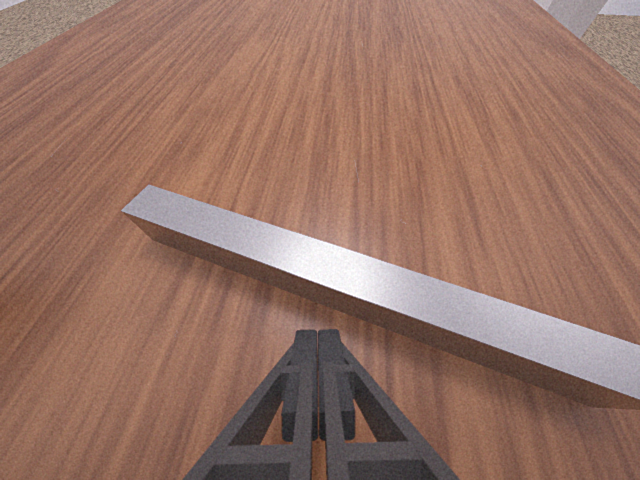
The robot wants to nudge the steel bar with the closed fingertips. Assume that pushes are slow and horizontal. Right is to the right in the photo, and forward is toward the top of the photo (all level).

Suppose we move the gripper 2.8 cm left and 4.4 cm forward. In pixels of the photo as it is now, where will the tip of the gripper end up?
(261, 244)

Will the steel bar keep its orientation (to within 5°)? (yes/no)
no

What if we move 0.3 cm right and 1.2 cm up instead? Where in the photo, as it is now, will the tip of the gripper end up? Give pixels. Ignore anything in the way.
(326, 332)

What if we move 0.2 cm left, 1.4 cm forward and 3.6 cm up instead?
(310, 268)

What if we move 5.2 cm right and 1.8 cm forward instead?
(434, 297)

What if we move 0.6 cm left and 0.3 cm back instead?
(301, 348)
